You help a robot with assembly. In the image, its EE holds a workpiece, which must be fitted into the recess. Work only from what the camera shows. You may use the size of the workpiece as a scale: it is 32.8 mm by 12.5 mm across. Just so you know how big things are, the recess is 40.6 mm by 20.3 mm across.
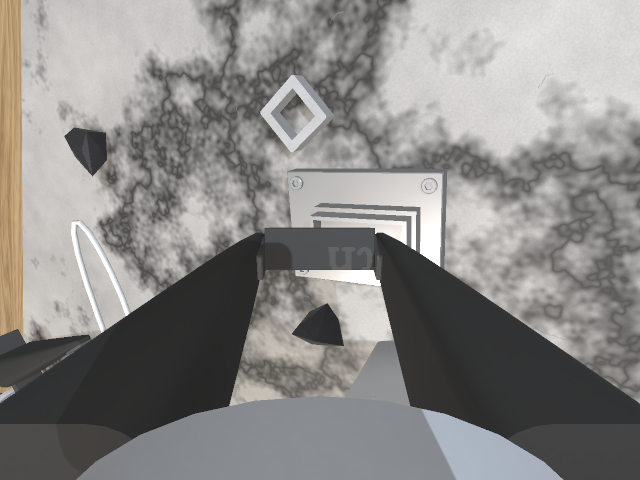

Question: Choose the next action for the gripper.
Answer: Swing the workpiece's rear end 23° left and 17° toward the bottom of the picture, pivoting on its leading end. Shift the workpiece 2.8 mm right and 10.2 mm toward the bottom of the picture. Then guide it straight in.
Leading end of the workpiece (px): [319, 244]
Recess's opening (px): [356, 244]
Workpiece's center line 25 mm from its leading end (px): [319, 248]
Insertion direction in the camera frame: [0.41, -0.29, 0.86]
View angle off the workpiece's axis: 3°
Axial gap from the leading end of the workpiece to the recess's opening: 32.5 mm
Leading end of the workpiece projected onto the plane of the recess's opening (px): [350, 221]
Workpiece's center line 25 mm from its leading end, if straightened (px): [286, 268]
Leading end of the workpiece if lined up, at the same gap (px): [326, 271]
